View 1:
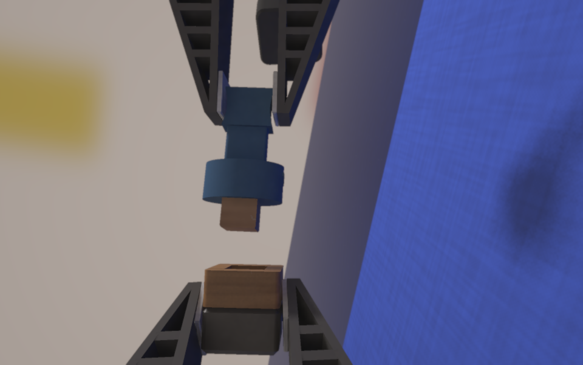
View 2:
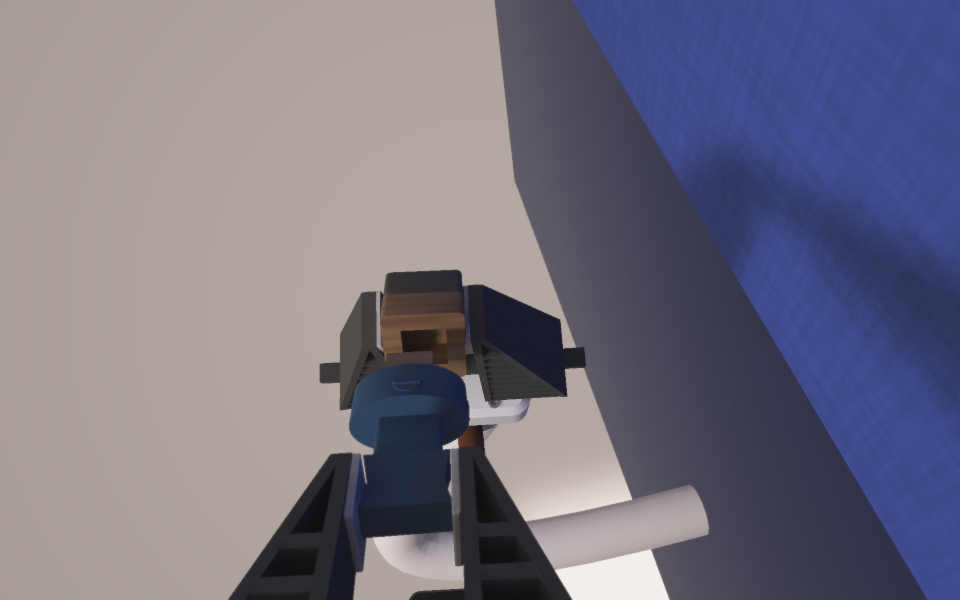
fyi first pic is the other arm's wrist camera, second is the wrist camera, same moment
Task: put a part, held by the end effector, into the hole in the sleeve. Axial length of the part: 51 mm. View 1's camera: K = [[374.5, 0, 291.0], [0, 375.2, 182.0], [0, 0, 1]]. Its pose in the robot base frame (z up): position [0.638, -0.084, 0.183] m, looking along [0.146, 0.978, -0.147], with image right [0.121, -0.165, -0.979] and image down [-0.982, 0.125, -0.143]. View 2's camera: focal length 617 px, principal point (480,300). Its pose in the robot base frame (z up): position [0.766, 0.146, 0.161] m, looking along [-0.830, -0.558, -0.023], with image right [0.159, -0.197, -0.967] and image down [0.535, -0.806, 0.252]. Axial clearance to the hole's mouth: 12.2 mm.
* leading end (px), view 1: (240,229)
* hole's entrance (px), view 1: (247,267)
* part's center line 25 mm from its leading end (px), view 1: (245,158)
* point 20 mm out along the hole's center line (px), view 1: (249,206)
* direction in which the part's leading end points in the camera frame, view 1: [-0.05, 0.97, -0.25]
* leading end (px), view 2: (411,370)
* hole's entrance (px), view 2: (424,347)
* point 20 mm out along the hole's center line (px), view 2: (423,396)
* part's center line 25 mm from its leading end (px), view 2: (409,431)
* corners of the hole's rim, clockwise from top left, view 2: (400,330), (446,328), (447,363), (404,365)
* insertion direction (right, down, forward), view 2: [-0.06, -0.56, 0.83]
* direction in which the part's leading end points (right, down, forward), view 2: [-0.08, -0.45, 0.89]
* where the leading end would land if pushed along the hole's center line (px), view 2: (412,341)
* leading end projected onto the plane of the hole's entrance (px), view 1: (238,266)
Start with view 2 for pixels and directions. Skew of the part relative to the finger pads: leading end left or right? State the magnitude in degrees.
left, 1°
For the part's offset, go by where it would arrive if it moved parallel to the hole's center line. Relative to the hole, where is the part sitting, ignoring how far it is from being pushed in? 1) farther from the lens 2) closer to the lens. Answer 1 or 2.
2
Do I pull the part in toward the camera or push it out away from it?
Push it out away from the camera, 2.1 mm.
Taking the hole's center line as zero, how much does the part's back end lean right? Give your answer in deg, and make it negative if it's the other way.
+1
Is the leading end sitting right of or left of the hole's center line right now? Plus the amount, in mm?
left, 3.4 mm
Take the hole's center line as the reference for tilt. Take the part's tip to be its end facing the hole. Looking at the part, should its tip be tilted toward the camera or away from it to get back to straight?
toward
